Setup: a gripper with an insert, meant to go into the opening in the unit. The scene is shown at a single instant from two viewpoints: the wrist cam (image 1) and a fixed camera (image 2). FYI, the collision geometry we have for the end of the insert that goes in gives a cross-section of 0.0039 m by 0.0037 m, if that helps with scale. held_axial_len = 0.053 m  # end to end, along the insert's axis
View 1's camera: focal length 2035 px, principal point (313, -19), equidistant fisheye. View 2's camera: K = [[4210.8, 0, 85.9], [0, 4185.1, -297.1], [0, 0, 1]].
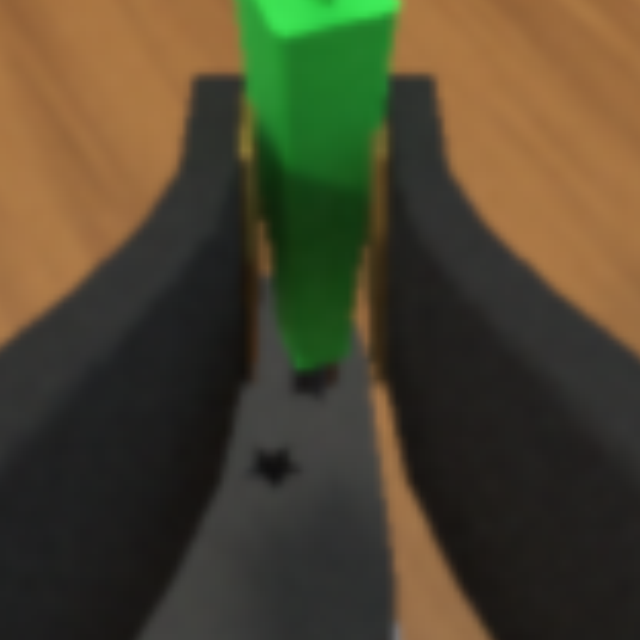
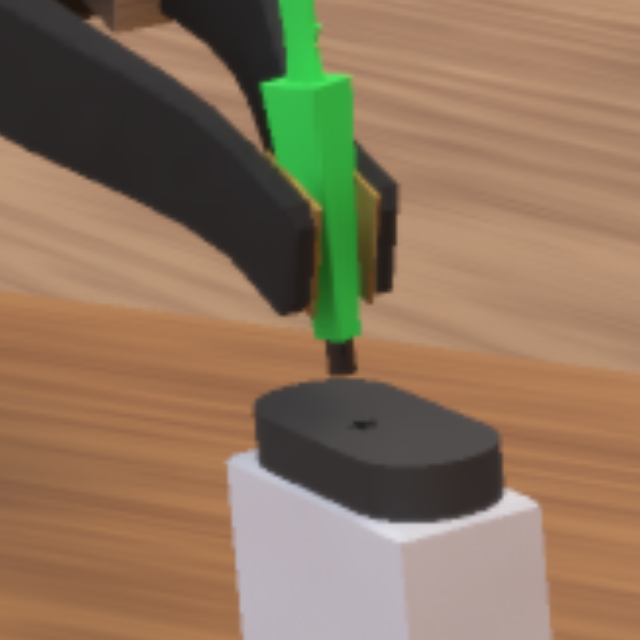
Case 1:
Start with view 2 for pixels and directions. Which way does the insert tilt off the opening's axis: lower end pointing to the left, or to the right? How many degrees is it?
2° right
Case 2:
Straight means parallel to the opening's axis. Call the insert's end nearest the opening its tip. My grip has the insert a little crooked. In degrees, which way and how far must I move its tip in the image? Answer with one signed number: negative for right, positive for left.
2°
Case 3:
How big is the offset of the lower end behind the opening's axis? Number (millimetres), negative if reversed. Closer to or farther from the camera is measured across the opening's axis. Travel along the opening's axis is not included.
-3
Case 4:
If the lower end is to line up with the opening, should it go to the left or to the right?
right
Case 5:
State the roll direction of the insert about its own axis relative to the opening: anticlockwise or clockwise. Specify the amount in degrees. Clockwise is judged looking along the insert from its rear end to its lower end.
Unclear from this view: probably between 13° clockwise and 23° anticlockwise. A closer look or another angle would help.
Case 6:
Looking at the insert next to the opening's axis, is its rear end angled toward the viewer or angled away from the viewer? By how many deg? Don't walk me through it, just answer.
2° away
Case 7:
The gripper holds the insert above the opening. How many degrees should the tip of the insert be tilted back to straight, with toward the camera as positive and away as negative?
-2°
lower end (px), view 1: (312, 383)
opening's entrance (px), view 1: (273, 466)
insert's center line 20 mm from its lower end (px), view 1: (312, 202)
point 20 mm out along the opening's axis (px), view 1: (266, 288)
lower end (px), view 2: (342, 373)
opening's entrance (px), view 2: (363, 424)
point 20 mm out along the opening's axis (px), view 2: (351, 282)
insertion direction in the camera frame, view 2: [0.09, 0.99, 0.13]
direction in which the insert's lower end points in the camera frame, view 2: [0.12, 0.99, 0.09]
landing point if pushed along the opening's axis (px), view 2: (347, 432)
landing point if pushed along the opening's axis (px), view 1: (314, 452)
